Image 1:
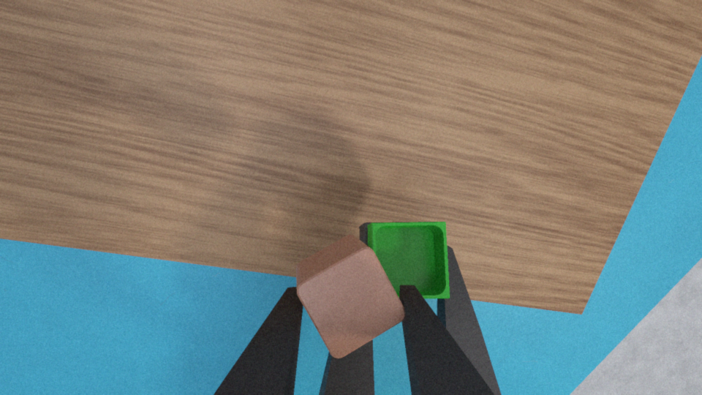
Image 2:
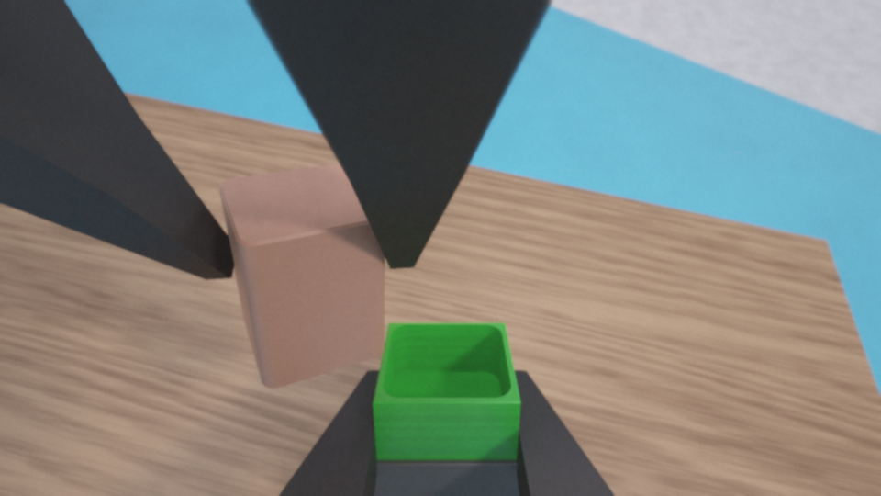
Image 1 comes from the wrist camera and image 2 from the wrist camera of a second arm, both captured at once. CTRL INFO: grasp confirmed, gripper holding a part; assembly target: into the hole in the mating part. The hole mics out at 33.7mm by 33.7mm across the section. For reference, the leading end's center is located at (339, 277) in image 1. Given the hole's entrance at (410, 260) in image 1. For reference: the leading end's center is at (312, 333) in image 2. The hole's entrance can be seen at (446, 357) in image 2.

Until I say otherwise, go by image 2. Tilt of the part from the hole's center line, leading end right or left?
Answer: Left
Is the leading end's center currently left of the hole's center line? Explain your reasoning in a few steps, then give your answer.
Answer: Leading end at (312, 333), hole at (446, 357)
Gap along the axis ≈ 12.4 mm
Pushed straight in, it lands at (317, 372)
Its miss has a component of 130.0 px left
Scale that way ≈ 3.65 px/mm
Offset = 130.0 / 3.65 = 35.6 mm
Answer: Yes
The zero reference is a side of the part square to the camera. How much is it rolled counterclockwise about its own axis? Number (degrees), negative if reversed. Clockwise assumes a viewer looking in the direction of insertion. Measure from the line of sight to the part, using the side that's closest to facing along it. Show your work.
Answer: Across its leading end, its midline runs from (254, 349) to (365, 319)
Square to the camera, that would run from (253, 341) to (367, 326)
So it's rolled about 12° counterclockwise
Answer: 12
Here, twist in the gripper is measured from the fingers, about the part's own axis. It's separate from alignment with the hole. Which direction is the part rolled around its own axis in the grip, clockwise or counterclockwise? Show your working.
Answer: Across its leading end, its midline runs from (254, 349) to (365, 319)
Square in the fingers, that would run from (256, 330) to (368, 336)
So it's rolled about 28° counterclockwise
Answer: Counterclockwise
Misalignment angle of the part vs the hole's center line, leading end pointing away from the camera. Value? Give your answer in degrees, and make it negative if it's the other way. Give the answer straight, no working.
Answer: 10
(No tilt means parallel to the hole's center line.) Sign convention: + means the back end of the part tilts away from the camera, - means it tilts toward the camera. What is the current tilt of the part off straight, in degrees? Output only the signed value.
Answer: -10
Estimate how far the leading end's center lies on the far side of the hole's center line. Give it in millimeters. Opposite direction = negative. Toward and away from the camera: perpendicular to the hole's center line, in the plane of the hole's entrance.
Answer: -1.4
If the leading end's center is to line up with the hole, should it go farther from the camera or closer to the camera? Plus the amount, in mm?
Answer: Farther, 1.4 mm
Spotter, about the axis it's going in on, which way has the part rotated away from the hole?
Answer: Counterclockwise
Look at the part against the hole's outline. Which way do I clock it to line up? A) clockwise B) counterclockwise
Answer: A
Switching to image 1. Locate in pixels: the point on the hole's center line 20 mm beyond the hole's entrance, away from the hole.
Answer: (420, 261)
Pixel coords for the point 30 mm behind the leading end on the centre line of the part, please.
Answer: (348, 295)
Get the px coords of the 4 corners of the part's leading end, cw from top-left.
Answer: (294, 265), (352, 233), (382, 289), (326, 322)
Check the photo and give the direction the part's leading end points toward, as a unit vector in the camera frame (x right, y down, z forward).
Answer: [-0.15, -0.01, 0.99]
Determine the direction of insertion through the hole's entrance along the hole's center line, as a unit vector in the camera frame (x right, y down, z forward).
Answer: [-0.08, 0.15, 0.99]
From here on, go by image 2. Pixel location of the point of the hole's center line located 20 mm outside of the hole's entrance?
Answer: (446, 295)
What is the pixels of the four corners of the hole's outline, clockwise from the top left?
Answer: (393, 324), (500, 324), (513, 397), (380, 397)
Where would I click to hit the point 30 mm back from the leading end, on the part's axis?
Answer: (303, 236)
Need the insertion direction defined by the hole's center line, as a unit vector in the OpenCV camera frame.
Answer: [0.00, 0.92, 0.40]
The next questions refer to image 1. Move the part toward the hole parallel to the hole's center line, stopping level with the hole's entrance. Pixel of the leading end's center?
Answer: (338, 276)
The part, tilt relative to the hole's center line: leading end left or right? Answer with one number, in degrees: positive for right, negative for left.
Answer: -4
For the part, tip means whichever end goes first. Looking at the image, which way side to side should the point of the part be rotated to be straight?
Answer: Right
